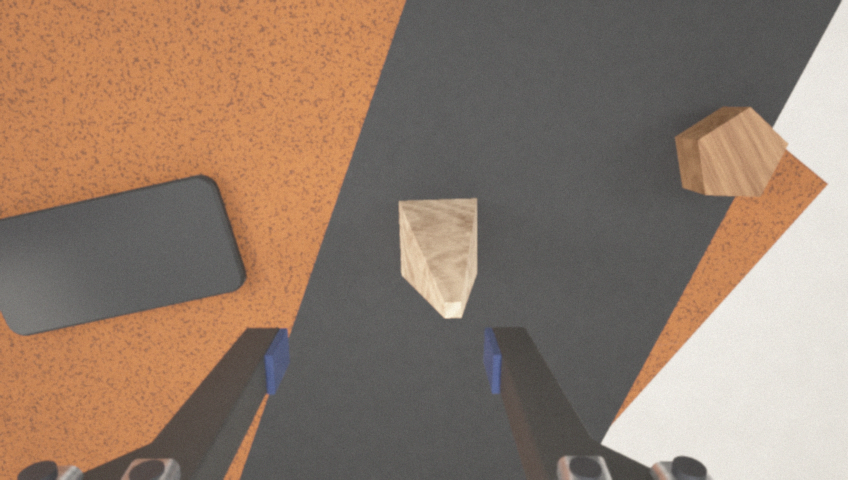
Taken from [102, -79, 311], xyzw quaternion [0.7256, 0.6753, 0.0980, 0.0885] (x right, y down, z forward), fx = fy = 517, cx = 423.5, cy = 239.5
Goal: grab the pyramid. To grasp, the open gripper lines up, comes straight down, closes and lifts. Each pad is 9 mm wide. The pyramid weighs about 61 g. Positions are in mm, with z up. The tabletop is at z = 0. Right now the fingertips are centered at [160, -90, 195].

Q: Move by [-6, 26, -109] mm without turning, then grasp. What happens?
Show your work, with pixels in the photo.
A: Open fingertips: [401, 216] and [508, 216]
Their height above the table: 86 mm
Way in: clear.
Between the pads: nothing. They close 19 mm to the side of it.
Answer: The fingers miss it, and close on air.

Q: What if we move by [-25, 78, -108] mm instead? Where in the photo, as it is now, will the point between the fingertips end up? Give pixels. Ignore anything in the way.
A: [570, 166]

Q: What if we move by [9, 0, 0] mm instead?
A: [390, 378]

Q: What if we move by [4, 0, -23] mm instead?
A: [390, 321]
